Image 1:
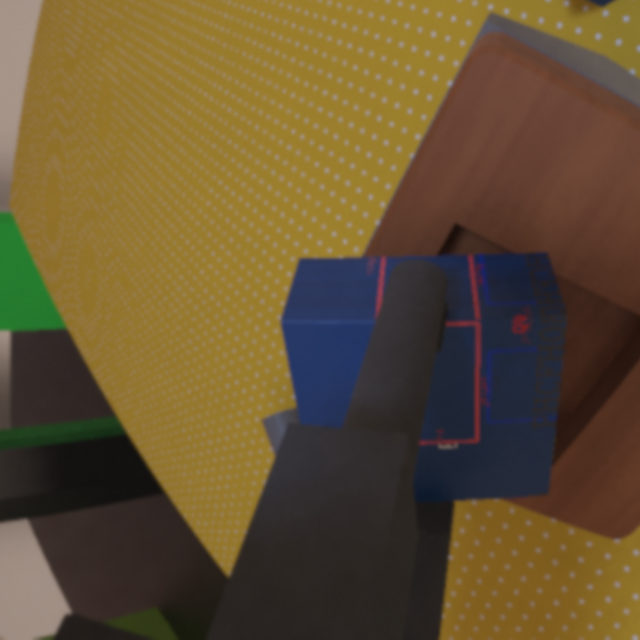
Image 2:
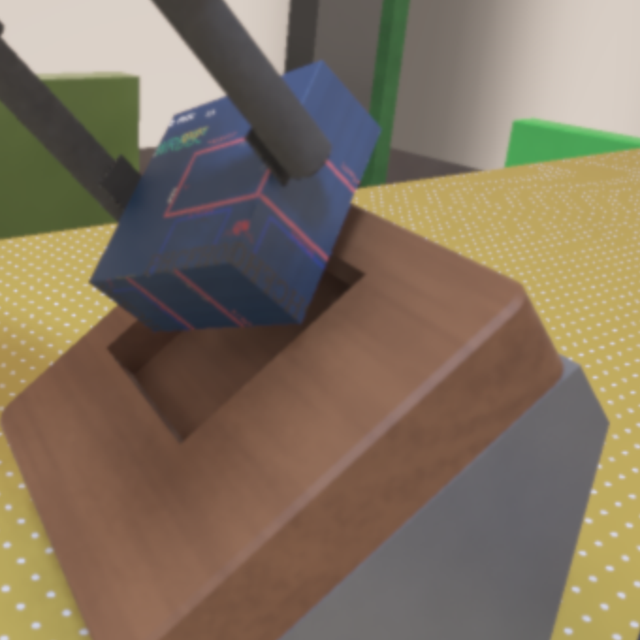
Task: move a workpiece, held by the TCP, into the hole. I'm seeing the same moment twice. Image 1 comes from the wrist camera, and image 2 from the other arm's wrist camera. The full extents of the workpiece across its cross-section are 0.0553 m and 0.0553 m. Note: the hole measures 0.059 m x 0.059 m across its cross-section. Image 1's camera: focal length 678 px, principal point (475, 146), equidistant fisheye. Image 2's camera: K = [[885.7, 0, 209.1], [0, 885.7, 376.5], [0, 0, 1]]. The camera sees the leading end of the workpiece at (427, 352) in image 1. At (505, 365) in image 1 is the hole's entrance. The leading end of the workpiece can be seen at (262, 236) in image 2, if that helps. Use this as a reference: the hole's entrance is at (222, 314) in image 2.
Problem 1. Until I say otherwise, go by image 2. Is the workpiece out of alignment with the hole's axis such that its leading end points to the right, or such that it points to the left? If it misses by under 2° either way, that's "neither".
Right
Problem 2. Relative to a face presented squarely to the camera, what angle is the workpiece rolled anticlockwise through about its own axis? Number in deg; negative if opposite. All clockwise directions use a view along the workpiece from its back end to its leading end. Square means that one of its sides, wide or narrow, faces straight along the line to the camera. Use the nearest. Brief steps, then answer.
Across its leading end, its midline runs from (220, 328) to (300, 151)
Square to the camera, that would run from (190, 316) to (336, 154)
So it's rolled about 33° anticlockwise
Answer: 33
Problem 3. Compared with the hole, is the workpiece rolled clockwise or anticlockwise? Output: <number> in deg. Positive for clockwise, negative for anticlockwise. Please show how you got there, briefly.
Across its leading end, its midline runs from (220, 328) to (300, 151)
Matched to the hole, that would run from (193, 320) to (331, 151)
So it's rolled about 28° anticlockwise
Answer: -28
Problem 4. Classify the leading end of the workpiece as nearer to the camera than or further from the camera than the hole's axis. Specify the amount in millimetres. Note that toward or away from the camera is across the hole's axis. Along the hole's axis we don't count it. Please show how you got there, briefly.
Image 2: leading end at (262, 236), hole at (222, 314)
Image 1: leading end at (427, 352), hole at (505, 365)
Let g be the gap along the axis, d the offset away from image 2's camera, and s the offset to the right in image 2
s ≈ 20.3 mm
In image 2 it looks 8.9 mm out along the axis: 0.85 g + 0.53 d - 0.03 s = 8.9
In image 1 it looks -18.9 mm across the axis (right is positive): -0.55 d - 0.83 s = -18.9
Solving: g = 8.9 mm, d = 3.7 mm
Answer: 3.7 mm further
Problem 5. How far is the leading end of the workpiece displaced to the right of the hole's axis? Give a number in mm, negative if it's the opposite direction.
20.3
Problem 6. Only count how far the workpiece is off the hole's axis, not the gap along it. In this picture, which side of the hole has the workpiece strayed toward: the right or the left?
It has strayed toward the right.
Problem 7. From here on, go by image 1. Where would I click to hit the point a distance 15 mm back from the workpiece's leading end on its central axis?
(427, 394)
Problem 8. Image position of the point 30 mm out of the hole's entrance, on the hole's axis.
(499, 442)
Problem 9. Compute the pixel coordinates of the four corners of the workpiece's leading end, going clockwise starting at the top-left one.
(299, 257), (547, 251), (535, 426), (327, 432)
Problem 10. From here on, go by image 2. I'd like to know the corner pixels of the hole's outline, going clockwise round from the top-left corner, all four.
(106, 347), (257, 210), (366, 273), (180, 444)
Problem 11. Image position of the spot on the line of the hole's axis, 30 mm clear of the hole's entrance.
(155, 233)
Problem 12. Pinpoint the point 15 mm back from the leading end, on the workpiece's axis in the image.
(223, 201)
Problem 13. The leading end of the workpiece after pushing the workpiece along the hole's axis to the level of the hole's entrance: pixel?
(279, 260)
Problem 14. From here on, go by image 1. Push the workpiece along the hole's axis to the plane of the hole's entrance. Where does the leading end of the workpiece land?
(432, 333)
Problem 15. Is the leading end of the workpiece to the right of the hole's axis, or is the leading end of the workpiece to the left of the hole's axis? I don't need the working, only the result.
Left
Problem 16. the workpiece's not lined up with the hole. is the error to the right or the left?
to the left
